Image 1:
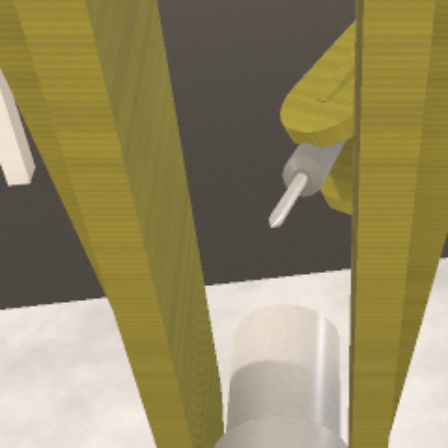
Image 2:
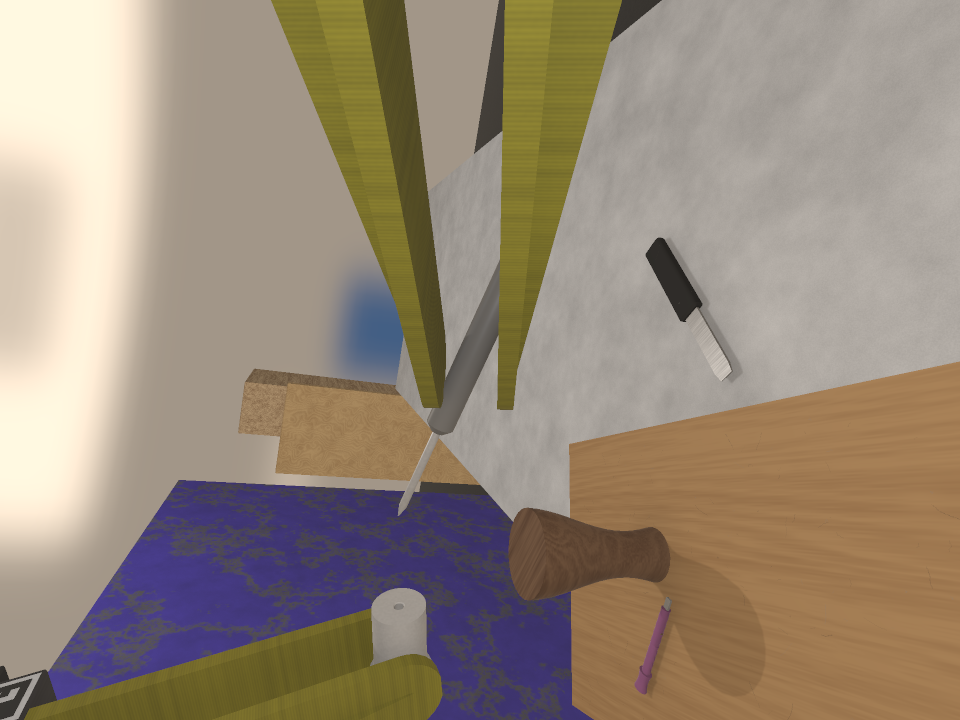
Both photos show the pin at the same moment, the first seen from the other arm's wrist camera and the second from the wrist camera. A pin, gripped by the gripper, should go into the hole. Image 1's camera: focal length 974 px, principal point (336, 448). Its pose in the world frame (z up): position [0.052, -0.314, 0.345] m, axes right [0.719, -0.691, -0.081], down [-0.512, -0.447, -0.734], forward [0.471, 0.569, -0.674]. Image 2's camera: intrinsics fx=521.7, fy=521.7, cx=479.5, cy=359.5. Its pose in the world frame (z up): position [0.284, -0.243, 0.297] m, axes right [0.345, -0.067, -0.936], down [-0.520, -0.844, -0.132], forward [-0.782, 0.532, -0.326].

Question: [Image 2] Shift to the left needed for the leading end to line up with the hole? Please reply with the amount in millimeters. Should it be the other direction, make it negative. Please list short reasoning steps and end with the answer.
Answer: Leading end at (398, 515), hole at (398, 605)
Gap along the axis ≈ 26.6 mm
Pushed straight in, it lands at (400, 597)
Its miss has a component of 2.0 px to the right
Scale that way ≈ 3.5 px/mm
Offset = 2.0 / 3.5 = 0.6 mm
Answer: +0.6
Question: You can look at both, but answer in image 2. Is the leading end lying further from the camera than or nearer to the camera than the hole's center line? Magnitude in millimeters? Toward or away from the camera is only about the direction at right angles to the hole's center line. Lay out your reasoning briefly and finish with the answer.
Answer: Image 2: leading end at (398, 515), hole at (398, 605)
Image 1: leading end at (271, 226), hole at (286, 342)
Let g be the gap along the axis, d the offset away from image 2's camera, and s the offset to the right in image 2
s ≈ 0.6 mm
In image 2 it looks 23.0 mm out along the axis: 0.78 g + 0.62 d = 23.0
In image 1 it looks -3.2 mm across the axis (right is positive): -0.96 d + 0.27 s = -3.2
Solving: g = 26.7 mm, d = 3.5 mm
Answer: Further, 3.5 mm
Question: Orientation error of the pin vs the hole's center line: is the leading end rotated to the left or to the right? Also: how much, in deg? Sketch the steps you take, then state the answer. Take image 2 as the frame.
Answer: Leading end at (398, 515)
50 mm back along its center line: (471, 358)
If it were straight, that would be at (393, 341)
The difference has a component of 76.8 px to the right
At about 3.84 px/mm, that's 76.8 / 3.84 = 20.0 mm
Its rear end leans asin(20.0 / 50) = 24° that way, so its leading end points to the left
Answer: Left, 24 deg
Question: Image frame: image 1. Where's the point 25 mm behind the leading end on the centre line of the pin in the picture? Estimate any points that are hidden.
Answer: (298, 183)
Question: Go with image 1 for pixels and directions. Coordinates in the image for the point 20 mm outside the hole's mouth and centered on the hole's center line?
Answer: (290, 248)
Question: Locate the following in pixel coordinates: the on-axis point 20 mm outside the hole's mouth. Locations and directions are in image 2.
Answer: (397, 543)
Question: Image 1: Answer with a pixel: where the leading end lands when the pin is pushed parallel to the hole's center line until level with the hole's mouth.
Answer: (264, 348)
